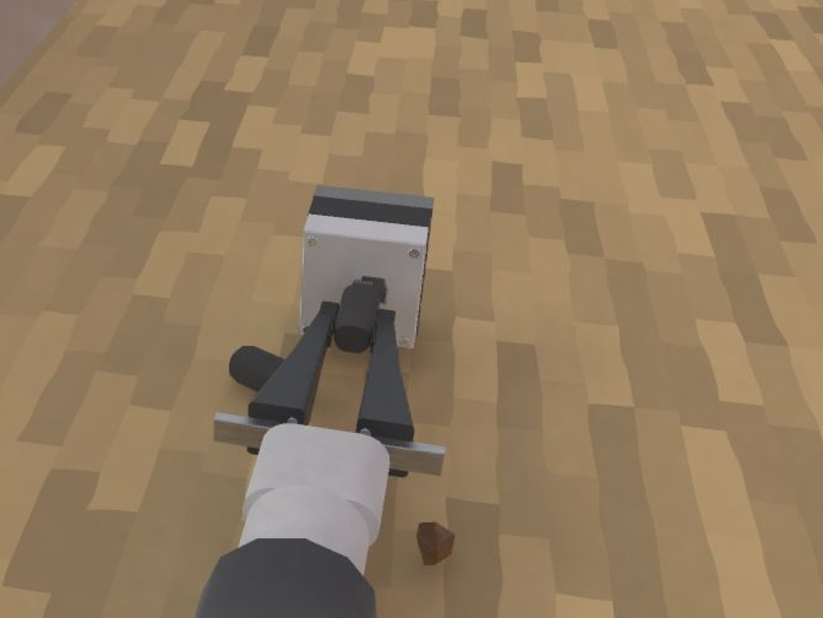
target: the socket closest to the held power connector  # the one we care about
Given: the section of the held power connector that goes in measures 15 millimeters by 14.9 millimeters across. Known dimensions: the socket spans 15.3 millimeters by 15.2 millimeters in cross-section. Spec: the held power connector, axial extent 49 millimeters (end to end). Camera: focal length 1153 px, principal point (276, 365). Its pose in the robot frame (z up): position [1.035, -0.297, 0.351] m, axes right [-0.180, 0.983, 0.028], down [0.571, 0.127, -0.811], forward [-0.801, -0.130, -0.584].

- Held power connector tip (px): (362, 291)
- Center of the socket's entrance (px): (372, 290)
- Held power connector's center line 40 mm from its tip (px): (354, 330)
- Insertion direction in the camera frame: [0.18, -0.57, 0.80]
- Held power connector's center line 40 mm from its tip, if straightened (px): (354, 330)
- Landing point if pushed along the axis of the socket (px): (363, 289)

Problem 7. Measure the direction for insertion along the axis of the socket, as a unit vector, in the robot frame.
[-1.00, 0.00, 0.00]

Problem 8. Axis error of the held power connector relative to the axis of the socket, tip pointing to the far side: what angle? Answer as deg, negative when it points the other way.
0

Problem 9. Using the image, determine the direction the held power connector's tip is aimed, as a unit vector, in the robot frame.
[-1.00, 0.00, 0.00]

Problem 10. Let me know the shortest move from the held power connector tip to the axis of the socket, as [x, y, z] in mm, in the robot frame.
[0.0, 5.2, 0.3]

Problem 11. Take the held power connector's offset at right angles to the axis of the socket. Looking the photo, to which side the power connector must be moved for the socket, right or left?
Right

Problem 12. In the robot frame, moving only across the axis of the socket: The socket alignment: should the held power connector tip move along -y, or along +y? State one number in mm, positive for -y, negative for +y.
-5.2

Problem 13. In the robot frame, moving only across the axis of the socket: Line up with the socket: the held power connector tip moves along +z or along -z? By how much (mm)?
+z, 0.3 mm

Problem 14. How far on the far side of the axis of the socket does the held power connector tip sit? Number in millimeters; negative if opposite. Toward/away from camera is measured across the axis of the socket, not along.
+0.9
